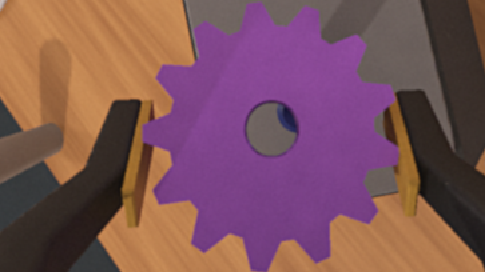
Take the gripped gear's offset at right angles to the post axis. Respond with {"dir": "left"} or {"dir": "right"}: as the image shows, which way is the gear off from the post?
{"dir": "left"}

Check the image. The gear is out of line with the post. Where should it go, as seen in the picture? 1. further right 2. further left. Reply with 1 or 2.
1

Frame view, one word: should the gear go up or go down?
up

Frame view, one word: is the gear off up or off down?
down

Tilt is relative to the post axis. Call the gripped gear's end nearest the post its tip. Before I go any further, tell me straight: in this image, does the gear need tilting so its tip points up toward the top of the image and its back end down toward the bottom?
Yes

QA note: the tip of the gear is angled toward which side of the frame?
Left

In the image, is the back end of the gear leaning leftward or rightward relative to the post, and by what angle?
Rightward, 7°

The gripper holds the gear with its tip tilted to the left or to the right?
The tip is tilted to the left.
